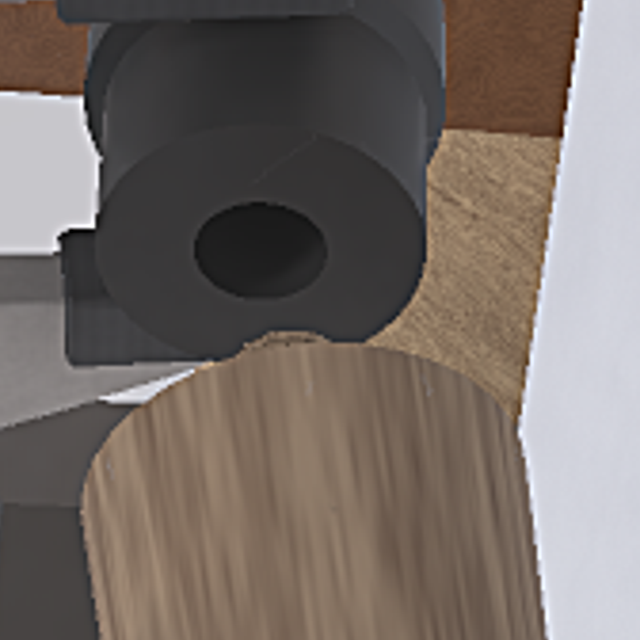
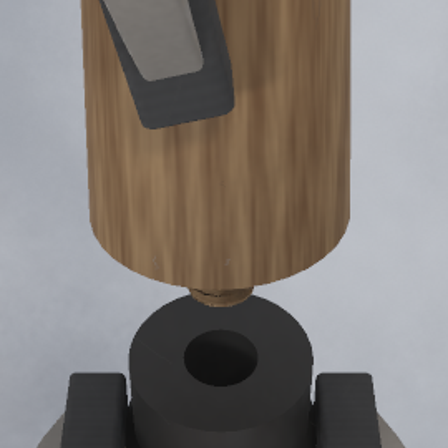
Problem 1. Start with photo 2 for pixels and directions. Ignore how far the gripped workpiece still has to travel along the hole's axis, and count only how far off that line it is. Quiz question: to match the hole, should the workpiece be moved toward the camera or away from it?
Toward it
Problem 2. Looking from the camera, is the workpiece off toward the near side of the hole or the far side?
Far side
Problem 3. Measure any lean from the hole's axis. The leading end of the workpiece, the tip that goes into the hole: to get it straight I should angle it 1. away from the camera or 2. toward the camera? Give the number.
1
